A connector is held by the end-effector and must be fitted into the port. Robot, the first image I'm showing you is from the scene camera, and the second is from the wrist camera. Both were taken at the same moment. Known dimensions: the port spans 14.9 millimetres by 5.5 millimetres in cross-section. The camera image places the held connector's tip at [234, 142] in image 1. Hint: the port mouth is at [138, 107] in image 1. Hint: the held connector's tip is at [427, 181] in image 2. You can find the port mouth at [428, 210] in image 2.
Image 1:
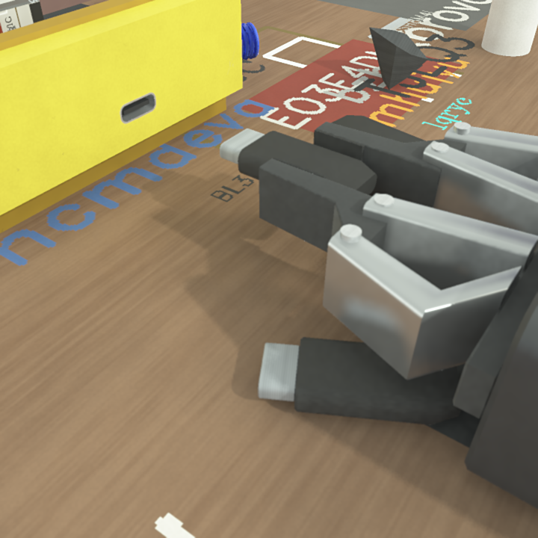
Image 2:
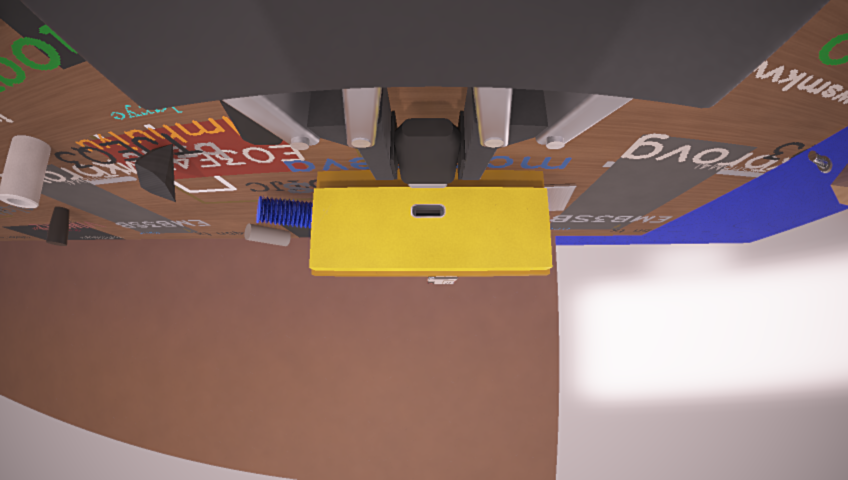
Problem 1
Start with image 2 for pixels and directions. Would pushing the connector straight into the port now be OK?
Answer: Yes. It's lined up and straight, so guide it straight in.
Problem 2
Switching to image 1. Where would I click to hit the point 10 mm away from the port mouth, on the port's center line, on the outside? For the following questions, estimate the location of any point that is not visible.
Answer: [160, 116]
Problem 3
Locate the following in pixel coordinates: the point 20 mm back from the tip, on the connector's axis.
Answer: [289, 163]
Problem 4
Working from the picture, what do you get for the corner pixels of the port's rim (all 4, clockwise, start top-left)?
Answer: [120, 107], [153, 92], [155, 107], [122, 123]
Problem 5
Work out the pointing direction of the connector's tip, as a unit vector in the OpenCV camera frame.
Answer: [-0.81, -0.39, 0.45]
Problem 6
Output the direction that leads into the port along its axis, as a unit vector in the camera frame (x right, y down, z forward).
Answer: [-0.81, -0.39, 0.45]
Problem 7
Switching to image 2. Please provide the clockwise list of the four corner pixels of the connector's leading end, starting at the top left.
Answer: [408, 175], [447, 175], [447, 188], [408, 188]
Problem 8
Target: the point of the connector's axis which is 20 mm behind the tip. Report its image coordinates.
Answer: [427, 161]
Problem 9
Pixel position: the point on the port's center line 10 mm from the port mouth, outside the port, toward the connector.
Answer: [428, 204]
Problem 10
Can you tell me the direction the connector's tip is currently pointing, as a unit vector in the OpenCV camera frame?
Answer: [0.01, 0.20, 0.98]
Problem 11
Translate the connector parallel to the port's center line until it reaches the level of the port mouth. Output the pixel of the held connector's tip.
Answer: [427, 211]
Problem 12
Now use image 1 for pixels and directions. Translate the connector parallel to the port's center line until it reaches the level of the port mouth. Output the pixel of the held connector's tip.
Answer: [138, 107]
